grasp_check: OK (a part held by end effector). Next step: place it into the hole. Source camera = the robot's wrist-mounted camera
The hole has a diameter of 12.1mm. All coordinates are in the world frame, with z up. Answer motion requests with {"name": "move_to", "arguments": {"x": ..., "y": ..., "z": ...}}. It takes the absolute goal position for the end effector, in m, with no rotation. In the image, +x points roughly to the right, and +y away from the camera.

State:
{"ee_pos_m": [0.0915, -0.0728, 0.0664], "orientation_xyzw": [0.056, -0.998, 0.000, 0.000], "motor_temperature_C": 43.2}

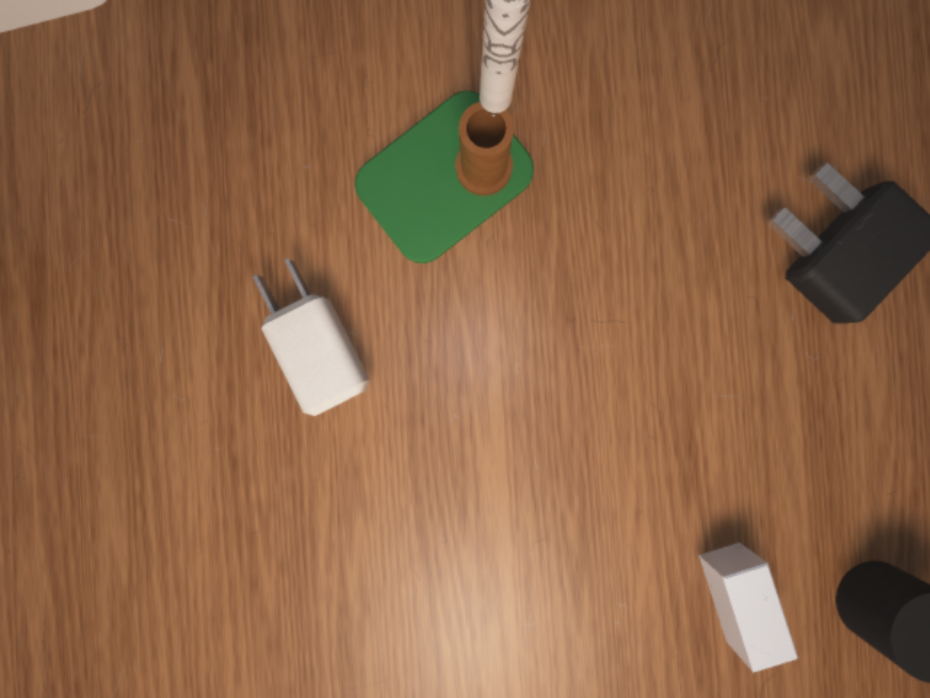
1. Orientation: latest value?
[0.056, -0.998, 0.000, 0.000]
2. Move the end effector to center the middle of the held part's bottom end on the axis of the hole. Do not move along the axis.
{"name": "move_to", "arguments": {"x": 0.0899, "y": -0.0759, "z": 0.0664}}
